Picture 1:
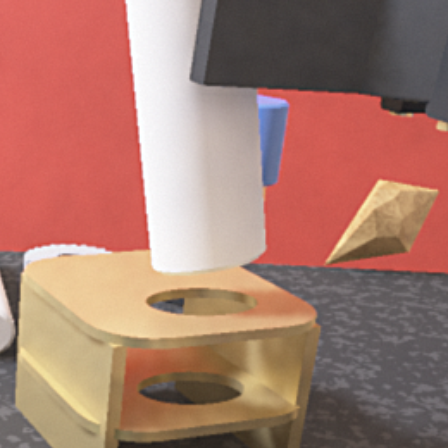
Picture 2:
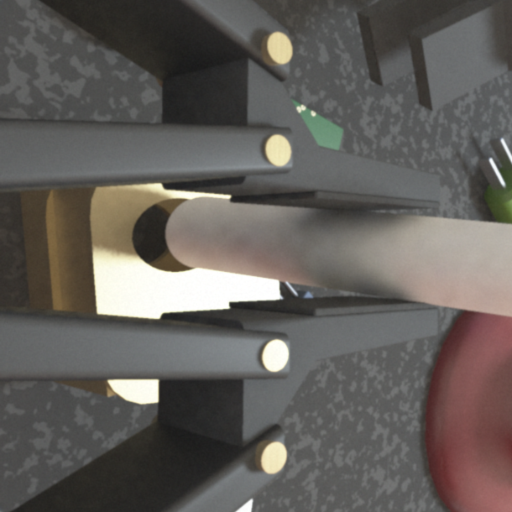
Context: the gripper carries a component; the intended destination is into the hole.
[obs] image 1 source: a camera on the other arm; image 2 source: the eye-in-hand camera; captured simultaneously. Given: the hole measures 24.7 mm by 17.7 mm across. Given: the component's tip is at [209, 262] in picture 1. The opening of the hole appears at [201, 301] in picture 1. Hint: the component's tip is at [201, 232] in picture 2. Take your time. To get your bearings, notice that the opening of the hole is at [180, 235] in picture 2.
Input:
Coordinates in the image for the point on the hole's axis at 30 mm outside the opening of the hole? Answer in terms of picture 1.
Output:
[220, 156]
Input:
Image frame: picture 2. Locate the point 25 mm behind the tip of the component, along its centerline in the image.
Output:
[288, 242]
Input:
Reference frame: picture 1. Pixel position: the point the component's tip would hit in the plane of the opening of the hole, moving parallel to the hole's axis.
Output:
[204, 302]
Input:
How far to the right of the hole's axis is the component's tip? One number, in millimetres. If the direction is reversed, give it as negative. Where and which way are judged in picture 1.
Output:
0.5
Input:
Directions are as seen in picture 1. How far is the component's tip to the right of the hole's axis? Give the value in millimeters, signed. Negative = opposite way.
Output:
0.5
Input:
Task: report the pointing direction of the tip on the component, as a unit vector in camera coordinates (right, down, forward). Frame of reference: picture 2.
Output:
[-0.88, -0.11, 0.46]
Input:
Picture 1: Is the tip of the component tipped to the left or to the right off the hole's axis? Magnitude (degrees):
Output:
11.0° right
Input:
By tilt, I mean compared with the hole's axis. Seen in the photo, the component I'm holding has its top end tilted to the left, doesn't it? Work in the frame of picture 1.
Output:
Yes
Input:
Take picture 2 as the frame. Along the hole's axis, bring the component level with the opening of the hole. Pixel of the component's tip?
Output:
[179, 231]
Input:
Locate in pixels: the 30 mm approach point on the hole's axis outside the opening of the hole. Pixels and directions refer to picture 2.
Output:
[263, 237]
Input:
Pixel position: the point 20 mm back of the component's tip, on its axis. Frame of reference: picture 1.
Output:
[202, 164]
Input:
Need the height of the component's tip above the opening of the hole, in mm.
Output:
8.7
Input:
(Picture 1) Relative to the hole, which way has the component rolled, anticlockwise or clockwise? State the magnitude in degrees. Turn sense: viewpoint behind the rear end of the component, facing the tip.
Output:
6.0° clockwise
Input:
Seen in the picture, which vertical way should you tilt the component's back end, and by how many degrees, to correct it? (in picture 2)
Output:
Up, 4.2°
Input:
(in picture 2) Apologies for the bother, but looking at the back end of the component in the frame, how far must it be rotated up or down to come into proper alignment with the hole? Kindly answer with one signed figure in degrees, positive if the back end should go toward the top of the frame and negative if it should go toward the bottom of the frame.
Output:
+4.2°
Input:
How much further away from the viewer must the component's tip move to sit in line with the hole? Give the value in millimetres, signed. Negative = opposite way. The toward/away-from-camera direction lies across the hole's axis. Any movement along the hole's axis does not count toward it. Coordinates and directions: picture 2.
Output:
0.2
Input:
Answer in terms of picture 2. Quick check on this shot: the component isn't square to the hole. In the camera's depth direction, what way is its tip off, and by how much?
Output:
Toward the camera, 10.2°
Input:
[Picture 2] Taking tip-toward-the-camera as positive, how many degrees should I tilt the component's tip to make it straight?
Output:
-10.2 degrees
